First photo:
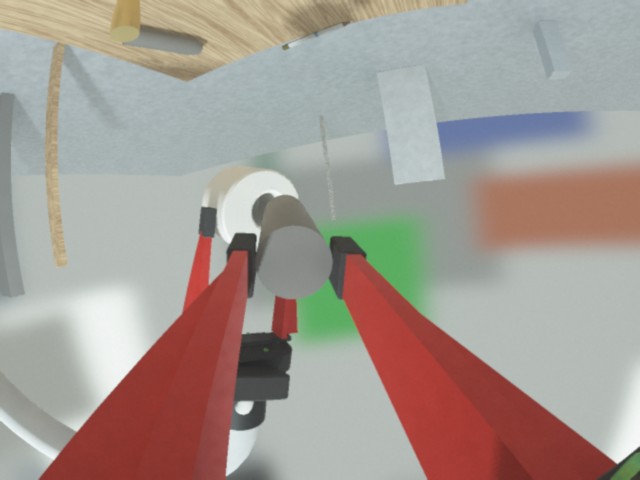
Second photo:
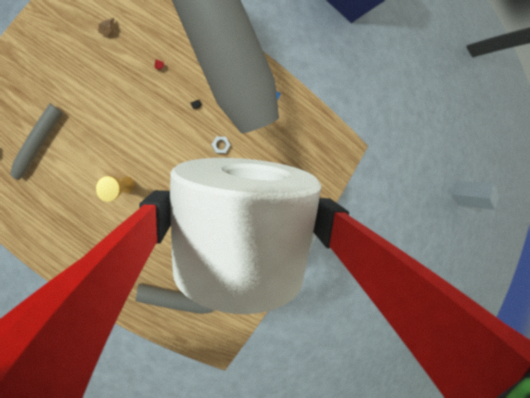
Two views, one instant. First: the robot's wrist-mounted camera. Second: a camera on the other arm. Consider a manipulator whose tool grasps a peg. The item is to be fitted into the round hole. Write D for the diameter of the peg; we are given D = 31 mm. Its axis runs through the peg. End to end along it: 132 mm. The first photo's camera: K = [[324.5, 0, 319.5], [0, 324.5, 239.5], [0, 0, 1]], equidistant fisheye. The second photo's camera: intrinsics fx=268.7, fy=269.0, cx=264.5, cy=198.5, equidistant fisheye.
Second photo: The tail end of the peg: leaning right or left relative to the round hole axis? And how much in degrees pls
Left, 28 degrees

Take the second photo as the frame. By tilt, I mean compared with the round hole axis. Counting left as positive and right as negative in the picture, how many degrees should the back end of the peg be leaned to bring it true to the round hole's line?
-28°

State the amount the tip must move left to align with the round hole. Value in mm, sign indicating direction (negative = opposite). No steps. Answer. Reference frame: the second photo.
-1

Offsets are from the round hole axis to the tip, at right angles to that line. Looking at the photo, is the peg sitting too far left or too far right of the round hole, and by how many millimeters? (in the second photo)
Too far left, 1 mm

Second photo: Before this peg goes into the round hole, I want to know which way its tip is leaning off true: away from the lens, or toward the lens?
Away from the lens

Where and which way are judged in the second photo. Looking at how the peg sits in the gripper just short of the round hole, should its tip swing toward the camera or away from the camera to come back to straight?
Its tip should swing 7° toward the camera.

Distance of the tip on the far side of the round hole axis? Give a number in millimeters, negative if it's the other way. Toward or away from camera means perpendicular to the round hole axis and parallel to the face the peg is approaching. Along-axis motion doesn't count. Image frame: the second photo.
4
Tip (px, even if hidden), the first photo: (283, 211)
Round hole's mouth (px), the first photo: (269, 211)
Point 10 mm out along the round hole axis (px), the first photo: (275, 213)
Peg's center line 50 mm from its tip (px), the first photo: (286, 223)
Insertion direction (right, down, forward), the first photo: [-0.60, -0.24, 0.77]
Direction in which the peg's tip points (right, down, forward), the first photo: [-0.14, -0.24, 0.96]
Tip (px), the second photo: (259, 124)
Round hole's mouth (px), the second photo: (256, 170)
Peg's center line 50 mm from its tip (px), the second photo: (221, 35)
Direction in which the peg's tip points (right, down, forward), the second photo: [0.37, 0.84, 0.40]
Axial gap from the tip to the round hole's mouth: 23 mm
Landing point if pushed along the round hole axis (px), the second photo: (255, 169)
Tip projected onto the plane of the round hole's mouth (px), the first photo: (270, 206)

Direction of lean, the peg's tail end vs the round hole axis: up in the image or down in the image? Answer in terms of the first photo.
Down
